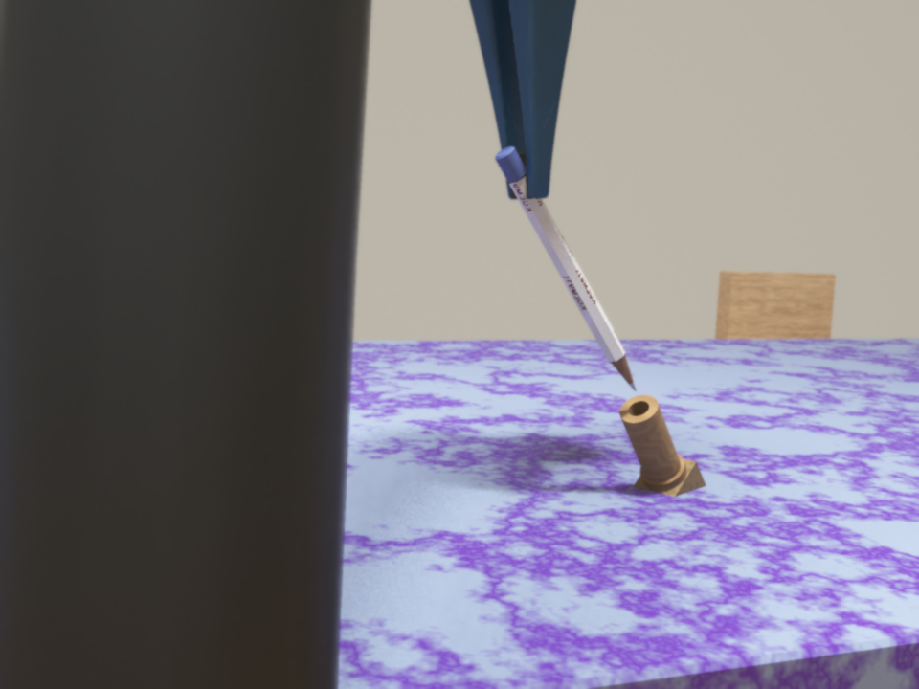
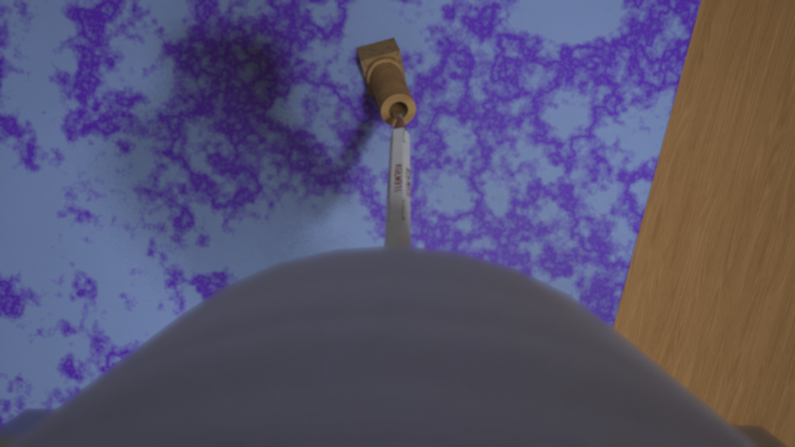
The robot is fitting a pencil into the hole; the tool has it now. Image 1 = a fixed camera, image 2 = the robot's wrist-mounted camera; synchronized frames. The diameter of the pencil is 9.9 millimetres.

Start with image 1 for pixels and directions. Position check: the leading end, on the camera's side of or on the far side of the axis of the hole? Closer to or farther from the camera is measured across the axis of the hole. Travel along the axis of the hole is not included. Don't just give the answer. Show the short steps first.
Image 1: leading end at [635, 390], hole at [638, 408]
Image 2: leading end at [400, 114], hole at [398, 110]
Let g be the gap along the axis, d the offset away from image 1's camera, and s the offset to the right in image 1
s ≈ 1.8 mm
In image 1 it looks 8.7 mm out along the axis: 0.76 g + 0.65 d = 8.7
In image 2 it looks 2.2 mm out along the axis: 0.49 g - 0.72 d - 0.49 s = 2.2
Solving: g = 9.5 mm, d = 2.2 mm
Answer: Far side
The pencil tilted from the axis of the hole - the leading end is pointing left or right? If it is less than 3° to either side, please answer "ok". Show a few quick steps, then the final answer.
Leading end at [635, 390]
50 mm back along its center line: [591, 310]
If it were straight, that would be at [605, 313]
The difference has a component of 12.0 px left
At about 2.14 px/mm, that's 12.0 / 2.14 = 5.6 mm
Its tail end leans asin(5.6 / 50) = 6° that way, so its leading end points right
Answer: Right
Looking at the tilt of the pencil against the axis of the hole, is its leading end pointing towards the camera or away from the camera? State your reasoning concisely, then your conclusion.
If it were straight, the pencil would be seen about 50° from end-on
It's seen about 60° from end-on
Its tail end leans 60 - 50 = 10° away from the camera, so its leading end points towards the camera
Answer: Towards
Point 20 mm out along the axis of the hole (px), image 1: [627, 379]
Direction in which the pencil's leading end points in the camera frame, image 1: [0.49, 0.78, 0.39]
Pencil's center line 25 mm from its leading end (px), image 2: [399, 138]
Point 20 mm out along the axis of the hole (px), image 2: [405, 128]
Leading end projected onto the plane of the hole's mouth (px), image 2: [397, 106]
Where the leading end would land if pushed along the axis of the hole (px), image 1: [640, 404]
